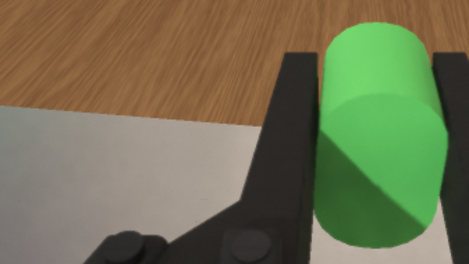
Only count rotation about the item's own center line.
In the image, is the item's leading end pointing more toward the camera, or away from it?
away
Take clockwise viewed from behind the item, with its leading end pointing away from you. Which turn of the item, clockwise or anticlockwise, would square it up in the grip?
anticlockwise
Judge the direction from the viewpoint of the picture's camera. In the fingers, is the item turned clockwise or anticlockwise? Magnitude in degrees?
4° clockwise
